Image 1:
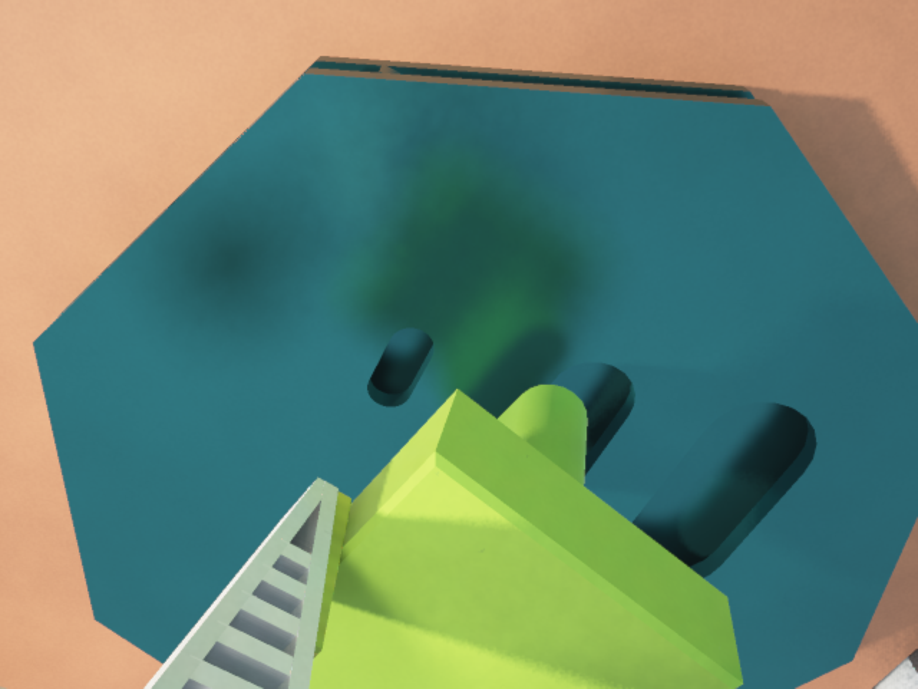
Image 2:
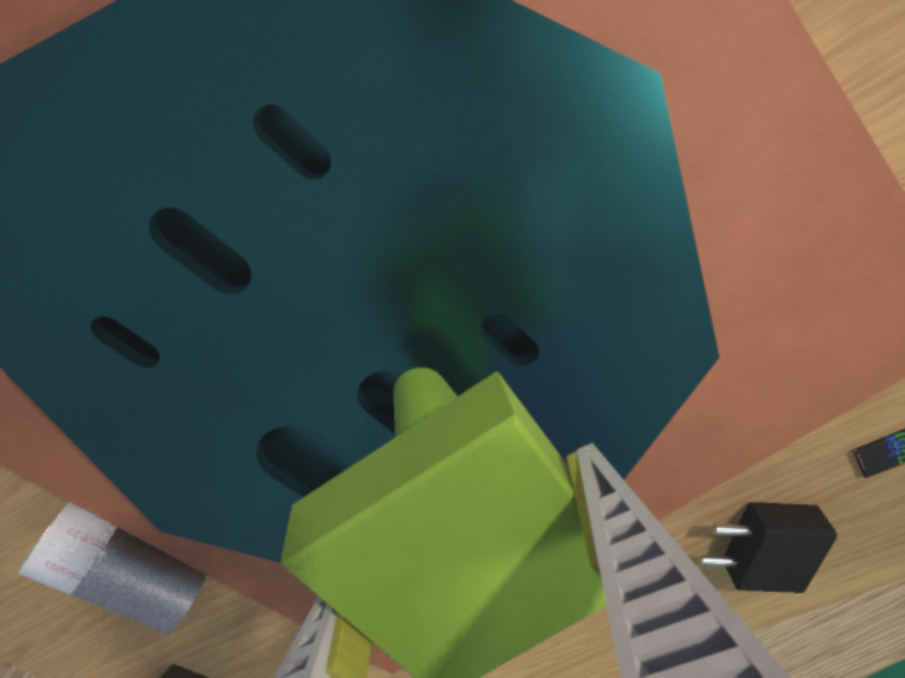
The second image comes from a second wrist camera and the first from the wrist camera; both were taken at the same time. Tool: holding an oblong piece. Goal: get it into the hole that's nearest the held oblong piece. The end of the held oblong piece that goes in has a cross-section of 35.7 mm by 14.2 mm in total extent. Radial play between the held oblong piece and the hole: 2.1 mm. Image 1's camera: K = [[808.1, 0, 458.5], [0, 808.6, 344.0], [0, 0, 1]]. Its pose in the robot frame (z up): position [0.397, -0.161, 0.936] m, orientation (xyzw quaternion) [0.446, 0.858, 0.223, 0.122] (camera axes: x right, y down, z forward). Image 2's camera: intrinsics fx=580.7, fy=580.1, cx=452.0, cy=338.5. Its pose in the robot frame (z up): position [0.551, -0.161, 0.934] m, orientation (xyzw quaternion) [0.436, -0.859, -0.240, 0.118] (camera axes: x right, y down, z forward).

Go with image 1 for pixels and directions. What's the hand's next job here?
Swing the oblong piece's tail end 8° to the right and 6° away from the viewer, pivoting on its tip. Turn it 11° anticlockwise, as seen from its tail end. Move the oblong piece 10.5 mm to the right and 6.9 mm away from the viewer. Then push it straight in.
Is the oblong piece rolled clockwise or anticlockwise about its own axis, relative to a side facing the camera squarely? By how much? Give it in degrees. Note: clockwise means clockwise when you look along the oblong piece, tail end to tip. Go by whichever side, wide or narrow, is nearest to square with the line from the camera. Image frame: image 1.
clockwise, 30°
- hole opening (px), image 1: (564, 437)
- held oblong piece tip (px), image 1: (514, 451)
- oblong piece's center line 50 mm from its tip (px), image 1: (477, 640)
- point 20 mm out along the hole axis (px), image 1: (575, 499)
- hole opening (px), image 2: (415, 416)
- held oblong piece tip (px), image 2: (442, 418)
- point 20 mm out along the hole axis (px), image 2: (410, 463)
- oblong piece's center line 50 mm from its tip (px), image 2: (468, 551)
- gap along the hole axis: 12.0 mm
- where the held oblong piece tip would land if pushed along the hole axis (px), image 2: (443, 392)
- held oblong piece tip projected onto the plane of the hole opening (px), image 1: (511, 417)
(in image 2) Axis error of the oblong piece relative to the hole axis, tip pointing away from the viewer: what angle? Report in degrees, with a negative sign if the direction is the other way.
8
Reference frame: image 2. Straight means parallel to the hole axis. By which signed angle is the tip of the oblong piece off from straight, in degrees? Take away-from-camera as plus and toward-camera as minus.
+8°
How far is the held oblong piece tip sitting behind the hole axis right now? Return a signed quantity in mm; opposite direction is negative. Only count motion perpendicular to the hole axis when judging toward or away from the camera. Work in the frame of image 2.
-9.8
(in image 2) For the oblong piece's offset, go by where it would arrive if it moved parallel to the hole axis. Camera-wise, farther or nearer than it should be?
Nearer
